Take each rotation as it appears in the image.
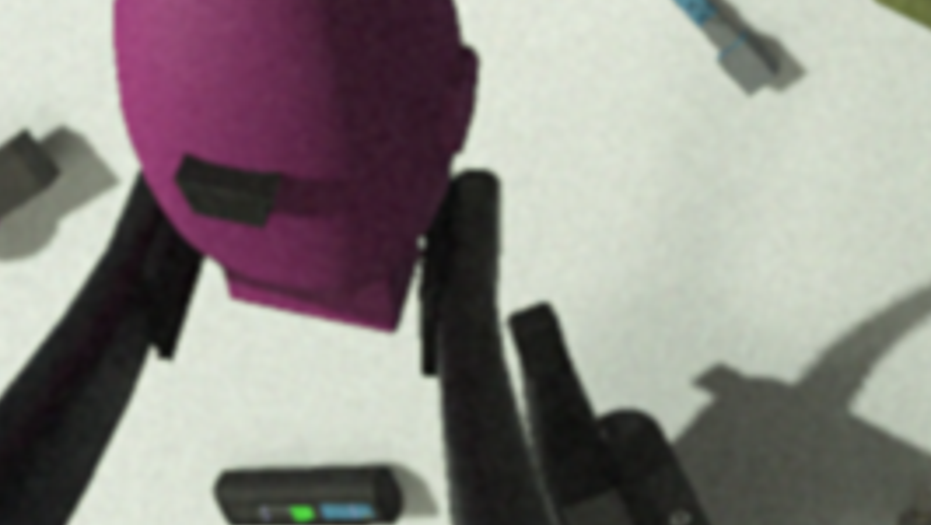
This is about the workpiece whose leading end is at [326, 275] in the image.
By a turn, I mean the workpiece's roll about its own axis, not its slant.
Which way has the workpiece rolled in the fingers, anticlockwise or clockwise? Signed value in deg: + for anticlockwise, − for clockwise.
-10
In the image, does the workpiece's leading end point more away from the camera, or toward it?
away
